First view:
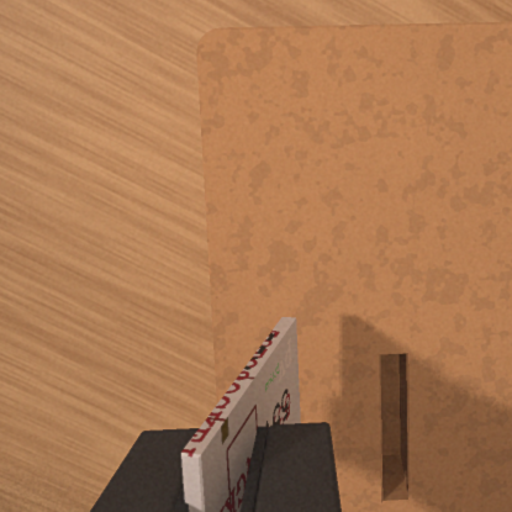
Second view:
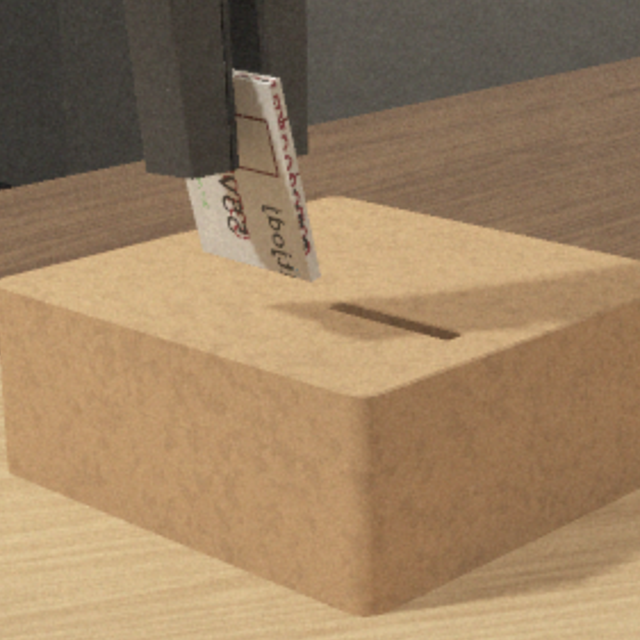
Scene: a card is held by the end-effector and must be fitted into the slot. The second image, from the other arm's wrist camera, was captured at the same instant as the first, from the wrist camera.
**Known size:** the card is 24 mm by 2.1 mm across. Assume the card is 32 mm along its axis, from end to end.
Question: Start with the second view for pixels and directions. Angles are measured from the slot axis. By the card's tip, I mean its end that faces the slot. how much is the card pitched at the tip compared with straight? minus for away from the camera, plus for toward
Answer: -11.1°

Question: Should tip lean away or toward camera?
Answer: toward

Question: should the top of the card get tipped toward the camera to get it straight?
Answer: no

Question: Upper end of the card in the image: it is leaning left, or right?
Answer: left

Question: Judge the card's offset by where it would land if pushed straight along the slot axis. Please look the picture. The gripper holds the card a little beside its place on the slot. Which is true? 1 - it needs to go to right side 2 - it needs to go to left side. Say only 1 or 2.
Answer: 1

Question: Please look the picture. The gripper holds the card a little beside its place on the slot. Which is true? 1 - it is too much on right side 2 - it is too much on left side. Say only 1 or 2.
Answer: 2

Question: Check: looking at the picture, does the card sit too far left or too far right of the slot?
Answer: Too far left

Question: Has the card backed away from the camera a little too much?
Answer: No

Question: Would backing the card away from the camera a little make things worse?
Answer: No
